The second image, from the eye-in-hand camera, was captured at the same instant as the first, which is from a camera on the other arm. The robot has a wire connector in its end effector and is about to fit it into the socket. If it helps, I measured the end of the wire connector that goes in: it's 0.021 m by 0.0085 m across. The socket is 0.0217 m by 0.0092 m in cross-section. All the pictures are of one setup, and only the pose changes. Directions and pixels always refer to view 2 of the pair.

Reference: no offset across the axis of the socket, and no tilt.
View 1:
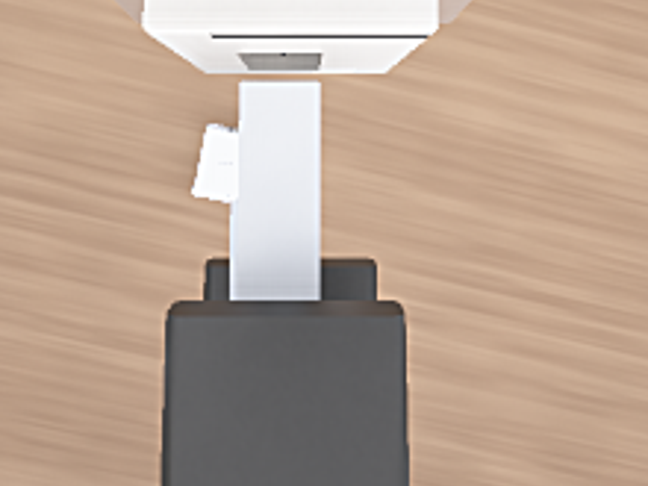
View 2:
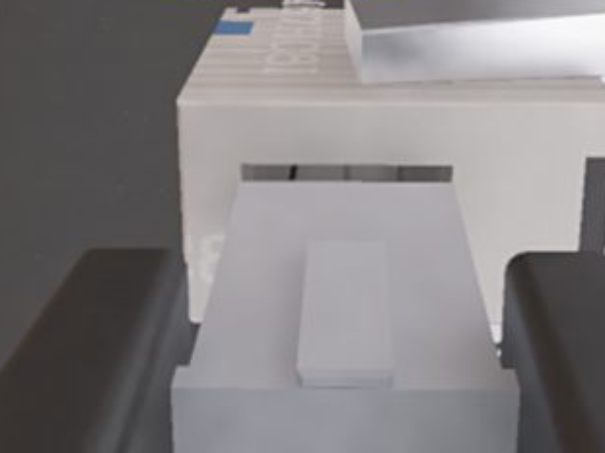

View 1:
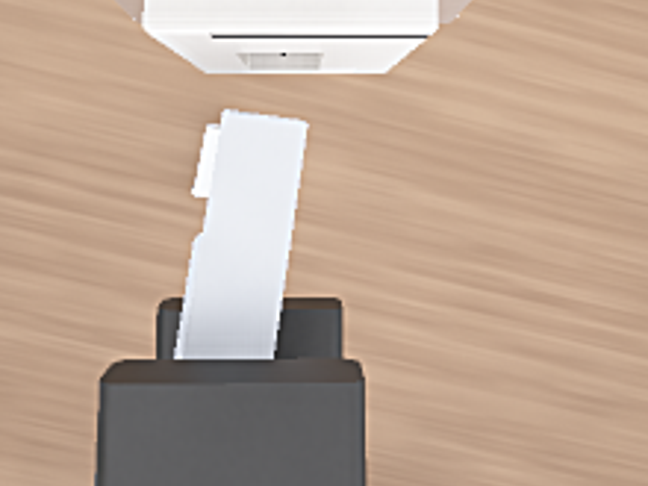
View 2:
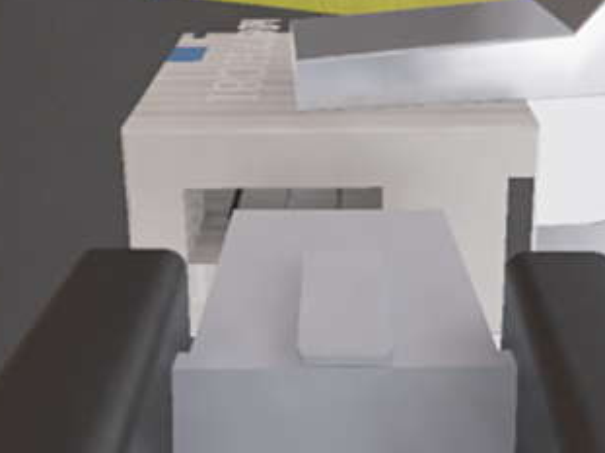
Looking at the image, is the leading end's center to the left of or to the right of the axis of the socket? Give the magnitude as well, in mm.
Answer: right, 6.0 mm
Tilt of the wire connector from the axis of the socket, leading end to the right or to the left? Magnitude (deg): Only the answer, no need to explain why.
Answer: left, 1 degree
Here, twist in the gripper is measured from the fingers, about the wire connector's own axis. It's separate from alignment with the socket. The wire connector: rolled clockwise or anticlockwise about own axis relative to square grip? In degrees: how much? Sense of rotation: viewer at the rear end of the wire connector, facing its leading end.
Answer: 0 degrees
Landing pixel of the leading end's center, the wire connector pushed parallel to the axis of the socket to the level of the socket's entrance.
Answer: [339, 214]

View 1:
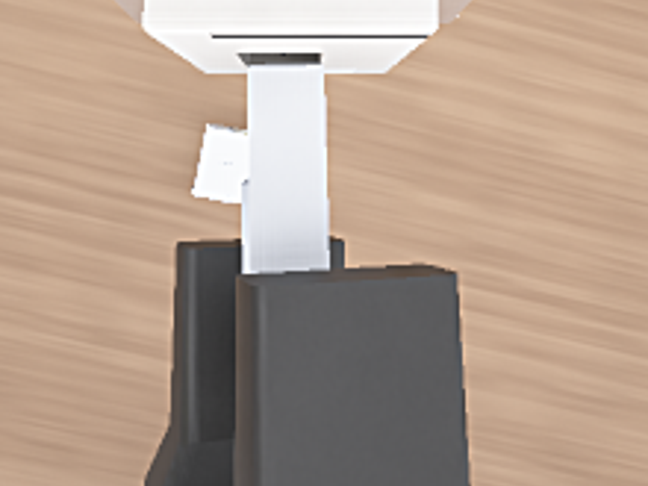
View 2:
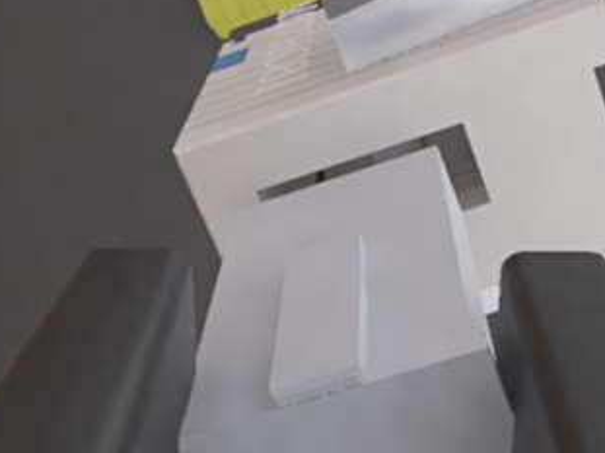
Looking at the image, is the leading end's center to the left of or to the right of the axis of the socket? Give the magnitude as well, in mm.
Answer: left, 2.4 mm
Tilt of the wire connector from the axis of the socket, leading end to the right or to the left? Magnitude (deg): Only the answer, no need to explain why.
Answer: right, 1 degree
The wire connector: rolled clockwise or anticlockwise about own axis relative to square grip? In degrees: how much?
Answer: anticlockwise, 21 degrees
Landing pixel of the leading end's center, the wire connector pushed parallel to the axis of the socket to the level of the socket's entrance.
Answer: [350, 210]
